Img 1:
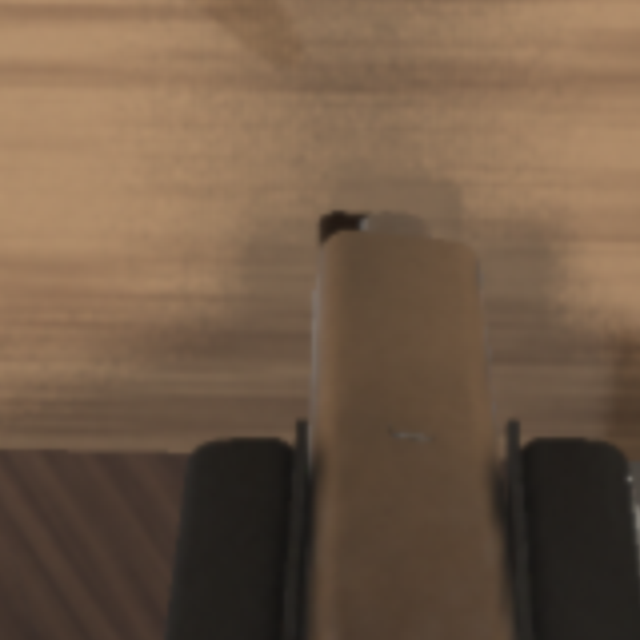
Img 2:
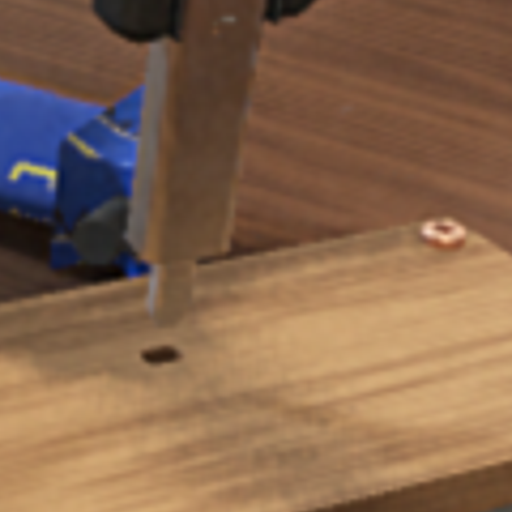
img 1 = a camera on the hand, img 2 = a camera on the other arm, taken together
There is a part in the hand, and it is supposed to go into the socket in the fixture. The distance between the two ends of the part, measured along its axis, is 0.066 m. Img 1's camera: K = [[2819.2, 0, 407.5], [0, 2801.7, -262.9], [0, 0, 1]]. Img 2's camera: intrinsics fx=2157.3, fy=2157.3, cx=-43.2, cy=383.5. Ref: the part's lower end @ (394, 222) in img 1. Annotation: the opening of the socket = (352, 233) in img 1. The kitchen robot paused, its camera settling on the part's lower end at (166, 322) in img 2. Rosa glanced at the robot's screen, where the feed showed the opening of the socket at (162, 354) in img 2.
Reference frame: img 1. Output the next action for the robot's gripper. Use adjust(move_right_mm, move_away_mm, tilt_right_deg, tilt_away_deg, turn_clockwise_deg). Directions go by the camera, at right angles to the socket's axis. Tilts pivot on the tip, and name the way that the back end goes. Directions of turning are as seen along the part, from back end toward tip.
adjust(-2.8, 5.2, -2, 8, -7)
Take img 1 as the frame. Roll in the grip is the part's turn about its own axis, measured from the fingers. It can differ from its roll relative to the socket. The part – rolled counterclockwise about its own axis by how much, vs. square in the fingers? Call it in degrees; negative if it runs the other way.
-7
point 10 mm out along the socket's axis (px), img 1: (344, 310)
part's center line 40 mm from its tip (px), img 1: (404, 514)
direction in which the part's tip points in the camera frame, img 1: [-0.02, -0.22, 0.98]
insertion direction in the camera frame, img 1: [0.04, -0.34, 0.94]
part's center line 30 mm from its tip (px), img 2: (200, 77)
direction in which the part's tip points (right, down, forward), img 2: [-0.05, 0.80, 0.60]
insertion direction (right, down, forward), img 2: [-0.04, 0.88, 0.48]
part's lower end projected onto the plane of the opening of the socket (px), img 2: (161, 379)
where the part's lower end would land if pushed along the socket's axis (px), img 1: (399, 171)
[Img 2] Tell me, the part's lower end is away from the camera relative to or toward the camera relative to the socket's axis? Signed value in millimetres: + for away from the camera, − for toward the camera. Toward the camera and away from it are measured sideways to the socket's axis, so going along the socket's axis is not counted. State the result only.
-5.9
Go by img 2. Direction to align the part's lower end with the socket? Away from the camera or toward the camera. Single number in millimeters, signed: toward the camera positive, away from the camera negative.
-5.9
